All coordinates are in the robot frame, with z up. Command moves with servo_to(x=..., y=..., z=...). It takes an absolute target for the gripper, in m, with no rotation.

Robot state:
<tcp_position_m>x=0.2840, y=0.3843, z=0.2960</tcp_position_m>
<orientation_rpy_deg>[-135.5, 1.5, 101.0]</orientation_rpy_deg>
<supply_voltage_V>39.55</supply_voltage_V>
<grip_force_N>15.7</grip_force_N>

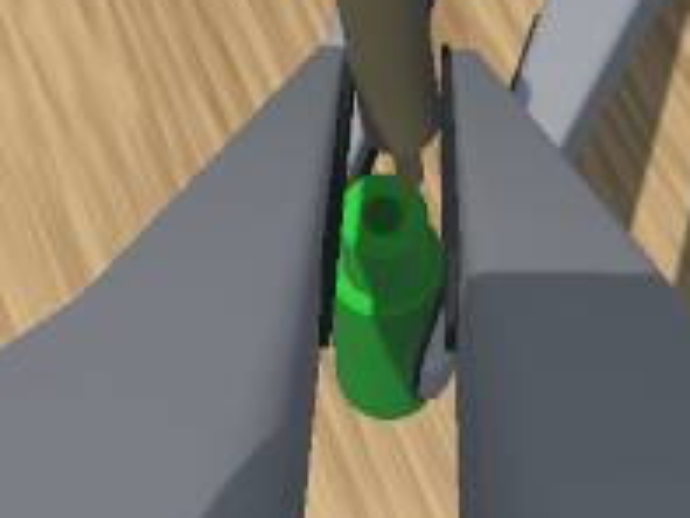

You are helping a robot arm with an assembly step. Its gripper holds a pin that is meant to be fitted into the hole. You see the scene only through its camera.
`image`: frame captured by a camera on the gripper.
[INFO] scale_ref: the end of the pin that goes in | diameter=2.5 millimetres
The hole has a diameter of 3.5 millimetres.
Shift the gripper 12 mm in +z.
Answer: servo_to(x=0.2840, y=0.3843, z=0.3080)
